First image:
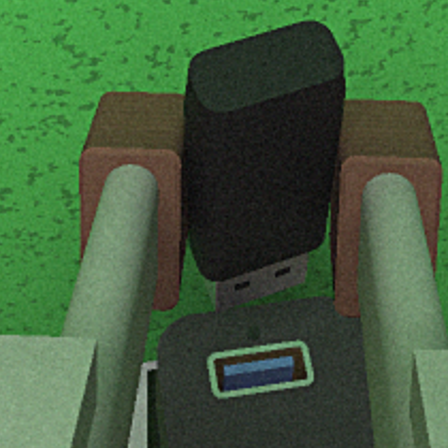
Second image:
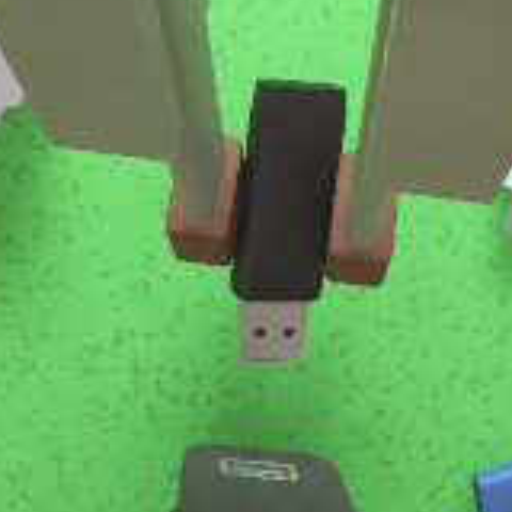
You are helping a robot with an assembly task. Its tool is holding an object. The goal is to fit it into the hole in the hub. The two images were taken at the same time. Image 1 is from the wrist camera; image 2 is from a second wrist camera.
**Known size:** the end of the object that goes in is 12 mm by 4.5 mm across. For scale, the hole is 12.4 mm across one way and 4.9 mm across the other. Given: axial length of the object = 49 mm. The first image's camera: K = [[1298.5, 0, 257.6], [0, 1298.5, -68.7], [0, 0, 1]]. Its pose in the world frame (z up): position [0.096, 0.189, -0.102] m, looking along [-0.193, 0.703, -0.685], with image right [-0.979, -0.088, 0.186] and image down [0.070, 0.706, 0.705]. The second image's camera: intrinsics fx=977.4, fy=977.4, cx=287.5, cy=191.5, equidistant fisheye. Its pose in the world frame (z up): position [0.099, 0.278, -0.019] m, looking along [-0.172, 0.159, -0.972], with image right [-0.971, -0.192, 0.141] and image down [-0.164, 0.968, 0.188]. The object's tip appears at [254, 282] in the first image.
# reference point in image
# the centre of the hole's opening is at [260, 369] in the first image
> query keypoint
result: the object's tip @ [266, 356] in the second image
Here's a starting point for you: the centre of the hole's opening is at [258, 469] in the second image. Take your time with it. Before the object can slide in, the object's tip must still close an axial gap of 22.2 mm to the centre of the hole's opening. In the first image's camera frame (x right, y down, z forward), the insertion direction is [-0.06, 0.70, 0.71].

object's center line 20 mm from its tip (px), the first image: [258, 206]
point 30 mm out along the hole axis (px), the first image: [276, 253]
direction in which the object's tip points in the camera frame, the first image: [-0.02, 0.63, 0.77]
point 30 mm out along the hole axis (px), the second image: [285, 317]
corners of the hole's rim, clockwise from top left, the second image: [224, 460], [289, 466], [293, 478], [226, 472]
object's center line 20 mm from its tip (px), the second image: [280, 250]
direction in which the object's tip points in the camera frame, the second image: [-0.13, 0.96, 0.26]
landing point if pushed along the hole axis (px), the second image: [247, 466]
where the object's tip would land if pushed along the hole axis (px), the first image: [245, 365]
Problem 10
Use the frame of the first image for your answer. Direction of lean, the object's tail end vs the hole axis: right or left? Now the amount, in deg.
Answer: 1 deg left
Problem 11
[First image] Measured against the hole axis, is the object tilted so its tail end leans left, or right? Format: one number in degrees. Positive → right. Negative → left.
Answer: -1
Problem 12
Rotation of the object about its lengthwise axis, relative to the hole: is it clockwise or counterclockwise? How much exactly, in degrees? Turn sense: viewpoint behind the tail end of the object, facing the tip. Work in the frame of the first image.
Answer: 10 deg counterclockwise
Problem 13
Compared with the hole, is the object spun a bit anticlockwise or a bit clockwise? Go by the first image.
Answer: anticlockwise
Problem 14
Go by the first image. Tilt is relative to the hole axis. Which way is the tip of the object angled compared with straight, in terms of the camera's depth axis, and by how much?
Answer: Away from the camera, 6°
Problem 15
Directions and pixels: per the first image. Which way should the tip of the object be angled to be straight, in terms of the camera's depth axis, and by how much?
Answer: Toward the camera, 6°
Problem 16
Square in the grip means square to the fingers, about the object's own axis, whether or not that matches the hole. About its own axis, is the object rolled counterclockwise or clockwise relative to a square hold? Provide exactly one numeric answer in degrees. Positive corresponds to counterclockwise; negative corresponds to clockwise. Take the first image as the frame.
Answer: 22
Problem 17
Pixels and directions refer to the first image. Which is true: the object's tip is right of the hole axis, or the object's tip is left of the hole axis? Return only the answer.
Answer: left
